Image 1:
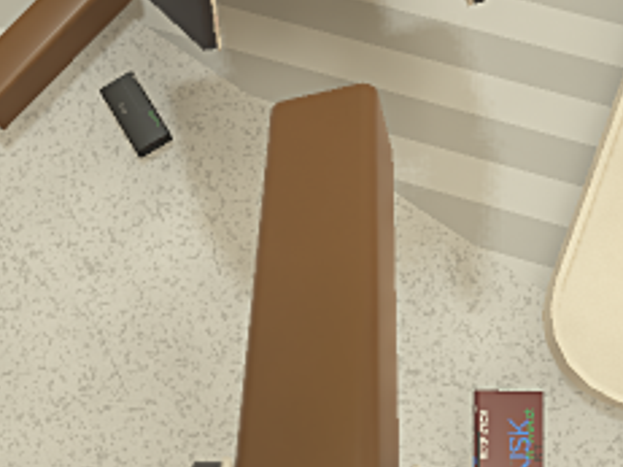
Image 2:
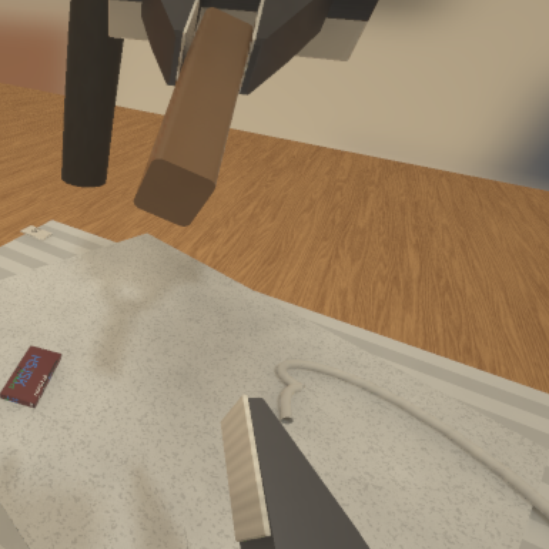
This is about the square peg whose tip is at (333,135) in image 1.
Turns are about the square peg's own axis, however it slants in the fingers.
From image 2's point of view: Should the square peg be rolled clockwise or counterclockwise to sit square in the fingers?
counterclockwise
